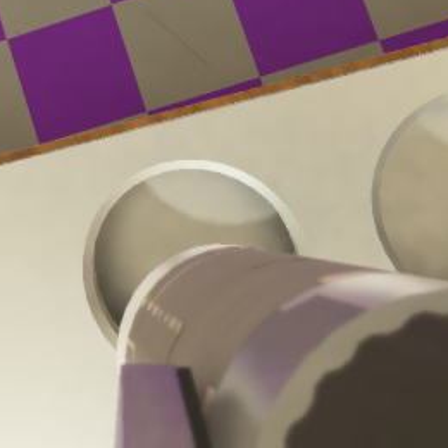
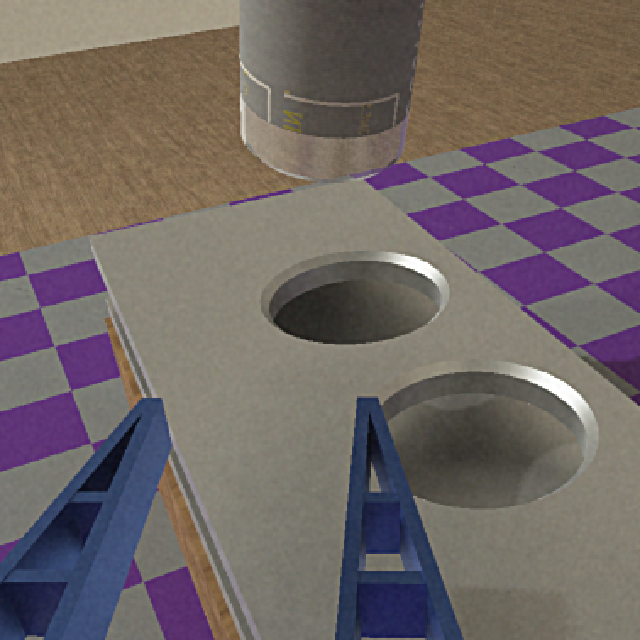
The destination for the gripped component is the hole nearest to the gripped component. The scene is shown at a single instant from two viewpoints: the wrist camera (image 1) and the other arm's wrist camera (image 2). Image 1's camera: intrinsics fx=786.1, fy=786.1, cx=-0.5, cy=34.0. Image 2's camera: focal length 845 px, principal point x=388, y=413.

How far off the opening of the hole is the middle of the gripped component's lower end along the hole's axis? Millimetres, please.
40 mm
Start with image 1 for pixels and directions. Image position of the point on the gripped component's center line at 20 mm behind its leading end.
x=264, y=384
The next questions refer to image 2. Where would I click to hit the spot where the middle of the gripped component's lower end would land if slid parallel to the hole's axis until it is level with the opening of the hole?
x=337, y=302
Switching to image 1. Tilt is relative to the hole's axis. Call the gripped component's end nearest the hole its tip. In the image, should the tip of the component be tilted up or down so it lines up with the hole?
up
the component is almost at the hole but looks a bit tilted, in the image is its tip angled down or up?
its tip is angled down.
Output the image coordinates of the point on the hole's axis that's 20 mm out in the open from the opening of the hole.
x=198, y=295
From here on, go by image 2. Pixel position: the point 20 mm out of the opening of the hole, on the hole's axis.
x=349, y=219
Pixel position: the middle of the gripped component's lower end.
x=323, y=143
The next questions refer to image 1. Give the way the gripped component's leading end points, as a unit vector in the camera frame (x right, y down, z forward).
[0.02, 0.21, 0.98]
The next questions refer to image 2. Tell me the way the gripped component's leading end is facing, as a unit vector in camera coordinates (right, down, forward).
[-0.12, 0.68, 0.72]
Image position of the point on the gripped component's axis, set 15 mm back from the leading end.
x=327, y=77
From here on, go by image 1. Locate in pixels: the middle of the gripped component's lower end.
x=225, y=357
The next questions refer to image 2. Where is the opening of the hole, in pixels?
x=354, y=293
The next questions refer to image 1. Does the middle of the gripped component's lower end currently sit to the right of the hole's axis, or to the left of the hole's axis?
Right
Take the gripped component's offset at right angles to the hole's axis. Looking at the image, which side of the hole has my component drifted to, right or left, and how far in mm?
Right, 4 mm
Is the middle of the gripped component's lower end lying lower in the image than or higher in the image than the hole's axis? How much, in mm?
5 mm lower
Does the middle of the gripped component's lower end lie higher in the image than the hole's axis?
No
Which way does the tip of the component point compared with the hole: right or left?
Left
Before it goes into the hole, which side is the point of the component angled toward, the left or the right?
It's angled toward the left.
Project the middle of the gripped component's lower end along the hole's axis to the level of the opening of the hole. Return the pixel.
x=212, y=298
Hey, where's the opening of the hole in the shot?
x=194, y=273
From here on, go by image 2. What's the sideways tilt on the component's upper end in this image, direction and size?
Right, 8.2°
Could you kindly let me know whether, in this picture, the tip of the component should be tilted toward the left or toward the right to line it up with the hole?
The tip should be tilted toward the right.
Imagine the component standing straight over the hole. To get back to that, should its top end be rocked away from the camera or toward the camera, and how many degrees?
Away from the camera, 10.3 degrees.
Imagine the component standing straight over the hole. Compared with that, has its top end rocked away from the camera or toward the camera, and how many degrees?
Toward the camera, 10.3 degrees.
